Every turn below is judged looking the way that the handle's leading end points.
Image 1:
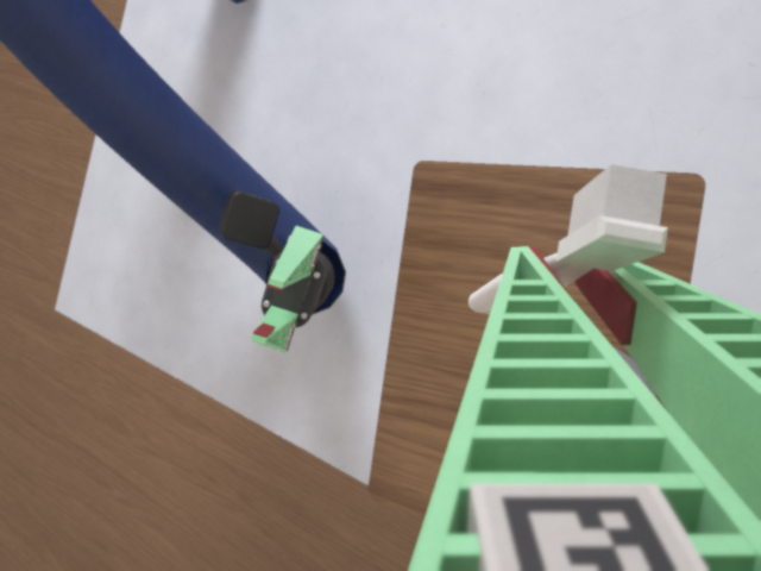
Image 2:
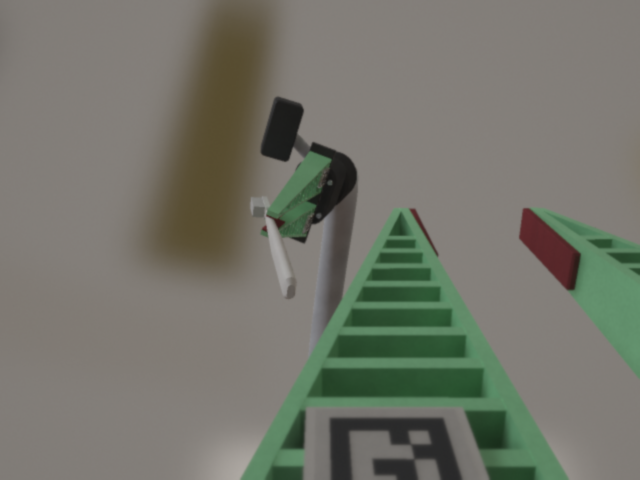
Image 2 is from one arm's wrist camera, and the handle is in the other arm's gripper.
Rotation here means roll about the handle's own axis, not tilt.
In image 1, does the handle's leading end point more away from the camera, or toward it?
Away
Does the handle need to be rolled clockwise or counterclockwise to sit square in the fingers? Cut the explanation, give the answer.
Counterclockwise
